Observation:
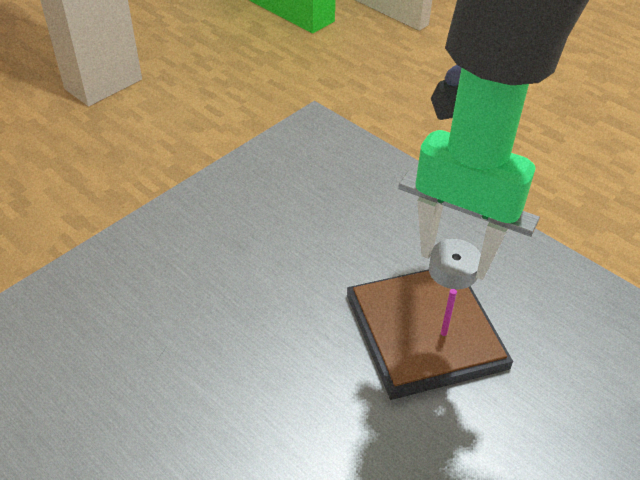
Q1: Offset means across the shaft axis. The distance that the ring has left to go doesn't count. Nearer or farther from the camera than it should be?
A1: nearer
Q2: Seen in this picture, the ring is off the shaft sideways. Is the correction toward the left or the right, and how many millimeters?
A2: Toward the right, 4 mm
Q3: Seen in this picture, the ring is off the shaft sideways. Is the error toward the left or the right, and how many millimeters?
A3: Toward the left, 4 mm
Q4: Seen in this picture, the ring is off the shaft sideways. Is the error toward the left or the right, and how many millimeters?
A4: Toward the left, 4 mm
